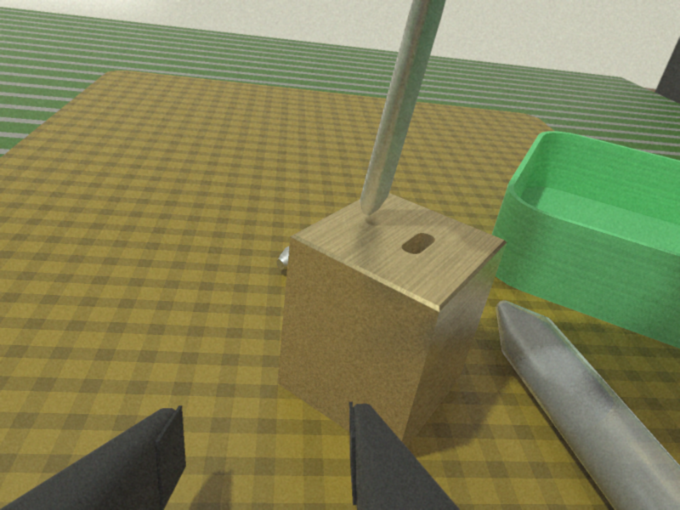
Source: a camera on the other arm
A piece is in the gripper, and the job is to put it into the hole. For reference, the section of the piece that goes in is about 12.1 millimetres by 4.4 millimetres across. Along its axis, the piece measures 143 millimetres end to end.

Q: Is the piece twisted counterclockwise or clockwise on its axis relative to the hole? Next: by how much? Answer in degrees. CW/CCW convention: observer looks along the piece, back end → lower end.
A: 2.7 deg counterclockwise
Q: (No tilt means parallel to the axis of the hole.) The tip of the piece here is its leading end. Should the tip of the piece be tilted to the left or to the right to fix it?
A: The tip should be tilted to the right.
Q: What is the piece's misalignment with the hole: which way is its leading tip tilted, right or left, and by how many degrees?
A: Left, 5.0 degrees
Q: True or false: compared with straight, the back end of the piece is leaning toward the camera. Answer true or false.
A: true
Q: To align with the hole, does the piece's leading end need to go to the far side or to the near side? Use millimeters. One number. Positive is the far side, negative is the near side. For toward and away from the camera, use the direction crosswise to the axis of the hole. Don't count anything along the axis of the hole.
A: -9.0
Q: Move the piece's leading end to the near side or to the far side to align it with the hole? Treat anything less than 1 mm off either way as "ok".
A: Near side
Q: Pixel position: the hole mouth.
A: (418, 243)
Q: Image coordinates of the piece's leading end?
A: (371, 210)
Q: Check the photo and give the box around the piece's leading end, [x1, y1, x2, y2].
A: [362, 204, 379, 215]
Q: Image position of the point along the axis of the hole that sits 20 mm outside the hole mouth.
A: (435, 175)
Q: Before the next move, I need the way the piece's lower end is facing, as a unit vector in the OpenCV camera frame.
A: [-0.20, 0.79, 0.58]
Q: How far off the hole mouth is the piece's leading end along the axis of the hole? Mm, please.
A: 2.5 mm
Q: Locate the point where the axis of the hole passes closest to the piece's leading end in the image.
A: (420, 235)
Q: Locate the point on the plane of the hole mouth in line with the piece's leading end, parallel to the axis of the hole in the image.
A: (369, 217)
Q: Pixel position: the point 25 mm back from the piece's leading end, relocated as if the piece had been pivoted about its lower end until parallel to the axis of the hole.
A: (386, 125)
